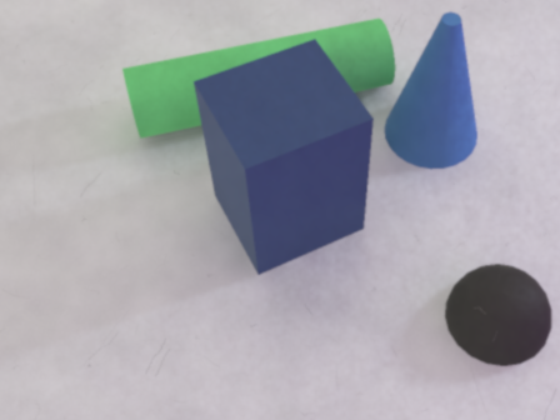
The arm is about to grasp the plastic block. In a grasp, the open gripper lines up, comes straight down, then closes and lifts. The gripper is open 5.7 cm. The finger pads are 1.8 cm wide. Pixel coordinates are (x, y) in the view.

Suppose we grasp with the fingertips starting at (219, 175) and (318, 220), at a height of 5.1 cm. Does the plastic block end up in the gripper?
No.
